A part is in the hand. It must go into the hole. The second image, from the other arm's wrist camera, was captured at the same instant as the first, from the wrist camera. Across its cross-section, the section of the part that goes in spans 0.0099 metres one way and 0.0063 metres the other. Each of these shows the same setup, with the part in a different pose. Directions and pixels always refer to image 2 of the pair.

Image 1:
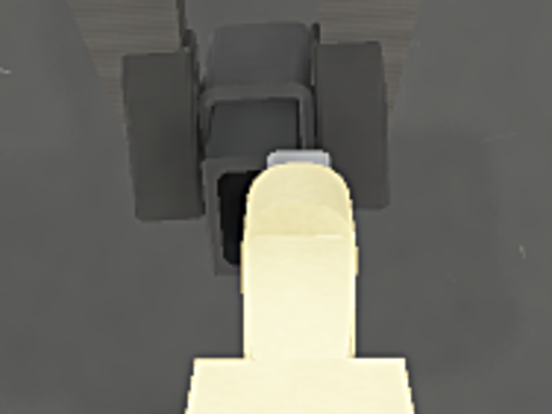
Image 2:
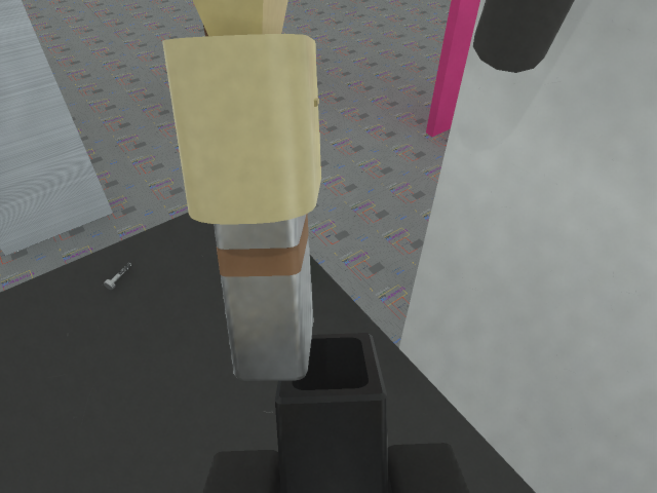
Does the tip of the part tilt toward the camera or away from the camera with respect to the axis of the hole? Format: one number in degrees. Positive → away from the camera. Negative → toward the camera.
7
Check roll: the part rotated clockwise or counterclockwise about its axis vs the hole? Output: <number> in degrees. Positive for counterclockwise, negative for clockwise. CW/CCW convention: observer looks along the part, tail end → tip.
-3
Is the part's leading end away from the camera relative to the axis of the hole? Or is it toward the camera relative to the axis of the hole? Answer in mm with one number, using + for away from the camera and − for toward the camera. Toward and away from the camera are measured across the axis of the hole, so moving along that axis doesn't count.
-3
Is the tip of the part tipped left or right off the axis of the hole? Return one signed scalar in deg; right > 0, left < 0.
1
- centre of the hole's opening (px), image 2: (329,360)
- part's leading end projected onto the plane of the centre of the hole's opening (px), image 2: (279,381)
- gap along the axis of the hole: 3 mm

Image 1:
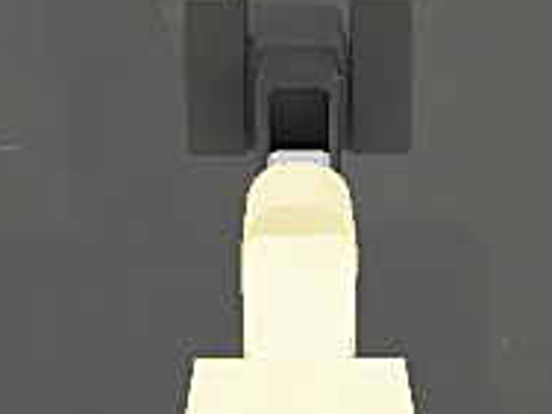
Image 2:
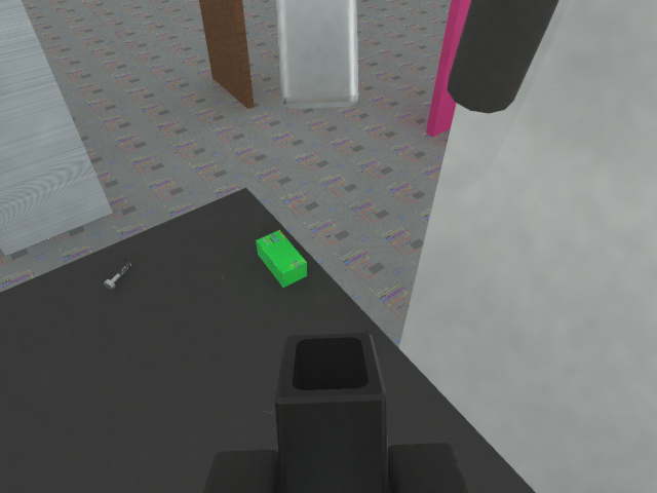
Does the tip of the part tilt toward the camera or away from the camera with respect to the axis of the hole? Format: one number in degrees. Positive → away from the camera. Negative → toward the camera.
0
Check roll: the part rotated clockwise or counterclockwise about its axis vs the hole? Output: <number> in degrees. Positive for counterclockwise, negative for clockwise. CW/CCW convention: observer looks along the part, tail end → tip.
0
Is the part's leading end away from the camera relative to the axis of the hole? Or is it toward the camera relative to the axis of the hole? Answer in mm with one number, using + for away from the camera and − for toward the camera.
0
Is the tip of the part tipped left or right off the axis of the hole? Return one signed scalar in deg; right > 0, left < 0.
0
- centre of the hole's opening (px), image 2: (329,360)
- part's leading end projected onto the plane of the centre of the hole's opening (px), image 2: (329,360)
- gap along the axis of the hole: 25 mm

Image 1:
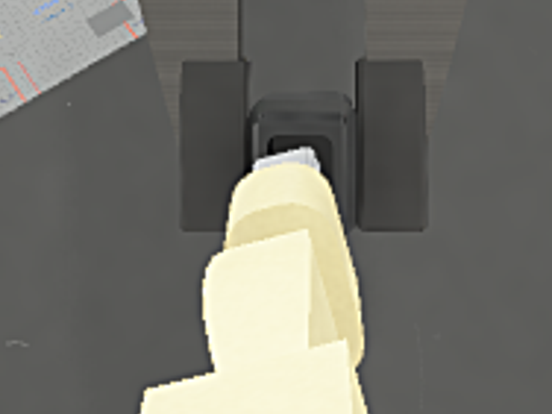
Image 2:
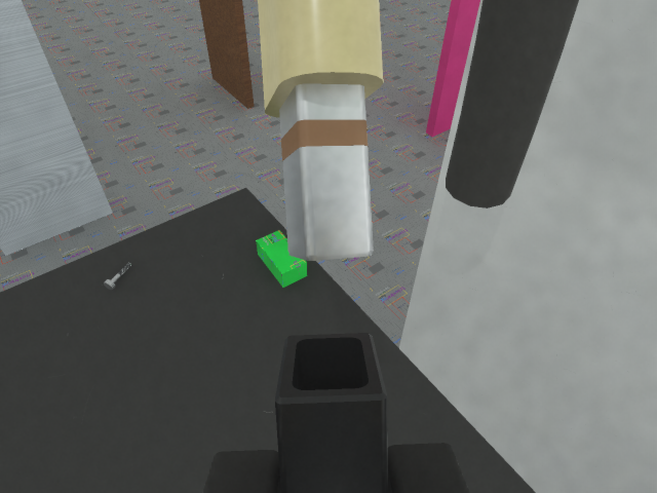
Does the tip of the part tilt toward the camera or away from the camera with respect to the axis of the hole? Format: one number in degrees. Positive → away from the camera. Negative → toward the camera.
-11
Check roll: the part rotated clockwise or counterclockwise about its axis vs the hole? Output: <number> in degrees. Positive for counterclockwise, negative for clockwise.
15
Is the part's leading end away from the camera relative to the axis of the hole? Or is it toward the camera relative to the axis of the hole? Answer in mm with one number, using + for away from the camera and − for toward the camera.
0
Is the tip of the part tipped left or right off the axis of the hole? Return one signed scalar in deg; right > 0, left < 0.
1
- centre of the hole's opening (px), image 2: (329,360)
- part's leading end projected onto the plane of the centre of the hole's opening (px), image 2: (331,360)
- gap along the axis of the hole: 11 mm
